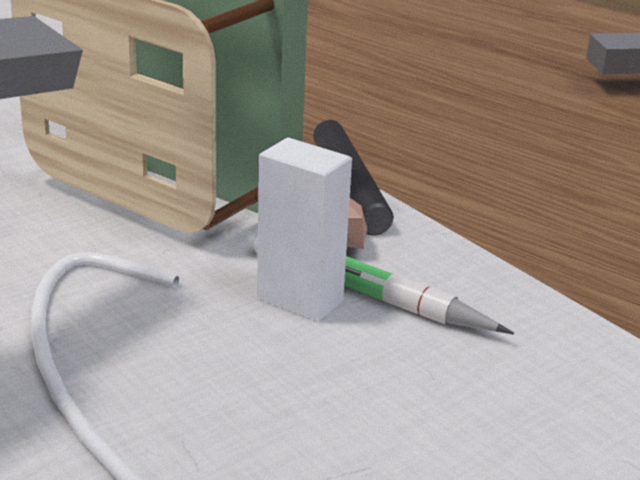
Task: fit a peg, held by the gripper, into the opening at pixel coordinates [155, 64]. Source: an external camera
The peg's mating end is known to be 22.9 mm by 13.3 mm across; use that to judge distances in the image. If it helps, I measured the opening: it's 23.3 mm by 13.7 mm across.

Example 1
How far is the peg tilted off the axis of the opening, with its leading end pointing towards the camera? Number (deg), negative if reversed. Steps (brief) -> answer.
If it were straight, the peg would be seen about 52° from end-on
It's seen about 49° from end-on
Its back end leans 52 - 49 = 3° nearer to the camera, so its leading end points further from the camera
Answer: -3
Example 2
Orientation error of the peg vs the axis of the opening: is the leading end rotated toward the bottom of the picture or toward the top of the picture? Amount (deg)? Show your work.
Leading end at (53, 52)
10 mm back along its center line: (28, 54)
If it were straight, that would be at (28, 60)
The difference has a component of 5.4 px toward the top of the picture
At about 3.4 px/mm, that's 5.4 / 3.4 = 1.6 mm
Its back end leans asin(1.6 / 10) = 9° that way, so its leading end points toward the bottom of the picture
Answer: Down, 9 degrees
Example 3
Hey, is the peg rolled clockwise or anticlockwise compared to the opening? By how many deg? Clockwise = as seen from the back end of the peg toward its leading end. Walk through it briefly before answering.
Across its leading end, its midline runs from (49, 71) to (58, 32)
Matched to the opening, that would run from (52, 72) to (55, 30)
So it's rolled about 14° clockwise
Answer: Clockwise, 14 degrees
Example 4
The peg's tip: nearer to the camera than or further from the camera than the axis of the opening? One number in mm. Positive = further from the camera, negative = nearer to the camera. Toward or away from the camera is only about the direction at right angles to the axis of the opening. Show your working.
Leading end at (53, 52), opening at (155, 64)
Gap along the axis ≈ 45.5 mm
Pushed straight in, it lands at (154, 17)
Its miss has a component of 16.1 px nearer to the camera
Scale that way ≈ 2.0 px/mm
Offset = 16.1 / 2.0 = 8.0 mm
Answer: -8.0
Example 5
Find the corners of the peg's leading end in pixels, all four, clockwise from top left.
(34, 15), (83, 49), (73, 88), (25, 54)
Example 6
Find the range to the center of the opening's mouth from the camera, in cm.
40.2 cm
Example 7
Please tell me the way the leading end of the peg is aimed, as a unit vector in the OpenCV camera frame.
[0.58, -0.22, 0.79]
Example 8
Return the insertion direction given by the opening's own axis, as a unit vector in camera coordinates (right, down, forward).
[0.58, -0.38, 0.72]
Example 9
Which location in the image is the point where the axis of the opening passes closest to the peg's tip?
(57, 103)
